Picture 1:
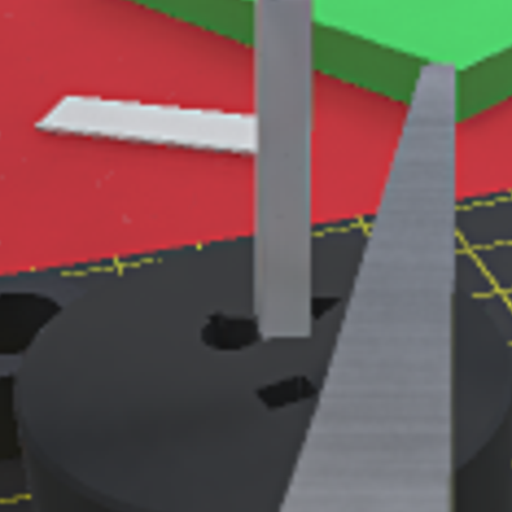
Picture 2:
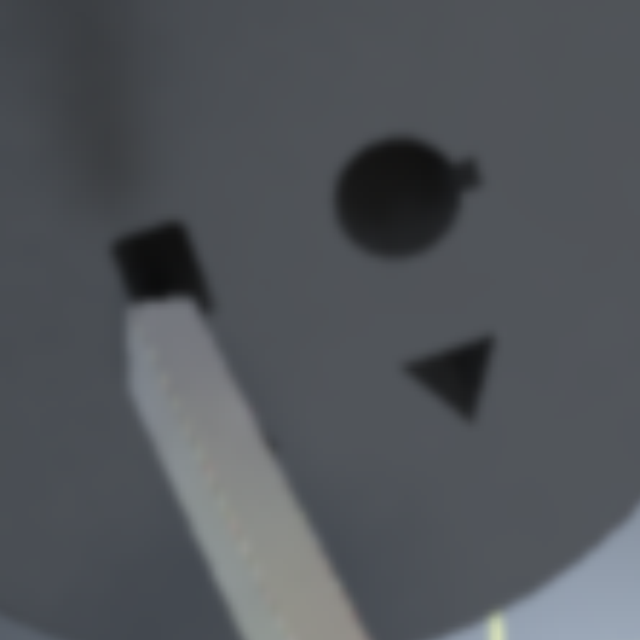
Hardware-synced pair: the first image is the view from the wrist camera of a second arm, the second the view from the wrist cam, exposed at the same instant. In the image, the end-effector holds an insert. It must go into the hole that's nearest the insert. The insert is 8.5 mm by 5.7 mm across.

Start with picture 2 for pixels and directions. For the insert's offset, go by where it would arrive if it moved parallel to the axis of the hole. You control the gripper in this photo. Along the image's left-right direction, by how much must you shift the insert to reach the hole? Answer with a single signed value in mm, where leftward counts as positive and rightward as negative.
-1 mm
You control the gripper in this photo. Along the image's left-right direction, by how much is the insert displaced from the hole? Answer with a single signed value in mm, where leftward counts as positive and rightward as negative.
+1 mm
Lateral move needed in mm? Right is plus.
1 mm
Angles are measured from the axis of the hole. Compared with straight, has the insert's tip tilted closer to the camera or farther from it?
Closer to the camera.
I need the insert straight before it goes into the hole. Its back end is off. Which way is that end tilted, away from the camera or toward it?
Away from the camera.
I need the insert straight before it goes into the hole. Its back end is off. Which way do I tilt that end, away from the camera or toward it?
Toward the camera.
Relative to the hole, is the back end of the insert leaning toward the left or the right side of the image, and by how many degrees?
Toward the right side, 11 degrees
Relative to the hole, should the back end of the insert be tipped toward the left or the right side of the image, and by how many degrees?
Toward the left side, 11 degrees
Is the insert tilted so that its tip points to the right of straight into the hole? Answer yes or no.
no
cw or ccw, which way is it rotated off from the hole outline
cw
